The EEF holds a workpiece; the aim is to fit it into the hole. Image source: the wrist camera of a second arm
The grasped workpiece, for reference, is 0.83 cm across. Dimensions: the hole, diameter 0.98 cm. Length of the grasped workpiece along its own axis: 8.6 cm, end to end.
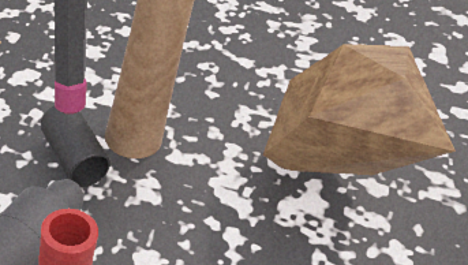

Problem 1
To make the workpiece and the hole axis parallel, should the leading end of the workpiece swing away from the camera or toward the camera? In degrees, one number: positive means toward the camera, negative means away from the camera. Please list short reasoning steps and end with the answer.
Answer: Leading end at [70, 107]
20 mm back along its center line: [70, 35]
If it were straight, that would be at [77, 41]
The difference has a component of 6.2 px away from the camera
At about 2.46 px/mm, that's 6.2 / 2.46 = 2.5 mm
Its upper end leans asin(2.5 / 20) = 7° that way, so its leading end points toward the camera
Final answer: -7
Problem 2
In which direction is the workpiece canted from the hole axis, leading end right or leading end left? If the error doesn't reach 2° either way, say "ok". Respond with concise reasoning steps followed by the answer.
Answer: Leading end at [70, 107]
20 mm back along its center line: [70, 35]
If it were straight, that would be at [77, 41]
The difference has a component of 7.8 px left
At about 4.13 px/mm, that's 7.8 / 4.13 = 1.9 mm
Its upper end leans asin(1.9 / 20) = 5° that way, so its leading end points right
Final answer: Right
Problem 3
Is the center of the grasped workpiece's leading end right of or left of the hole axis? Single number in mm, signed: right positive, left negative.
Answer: -3.6
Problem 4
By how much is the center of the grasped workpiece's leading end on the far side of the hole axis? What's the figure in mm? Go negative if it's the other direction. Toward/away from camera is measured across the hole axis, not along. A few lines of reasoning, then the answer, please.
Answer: Leading end at [70, 107], hole at [69, 229]
Gap along the axis ≈ 2.3 mm
Pushed straight in, it lands at [69, 114]
Its miss has a component of 113.7 px away from the camera
Scale that way ≈ 2.84 px/mm
Offset = 113.7 / 2.84 = 40.0 mm
Final answer: 40.0
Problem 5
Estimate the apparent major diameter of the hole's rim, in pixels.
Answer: 42 px
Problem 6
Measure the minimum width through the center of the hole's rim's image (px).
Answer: 32 px
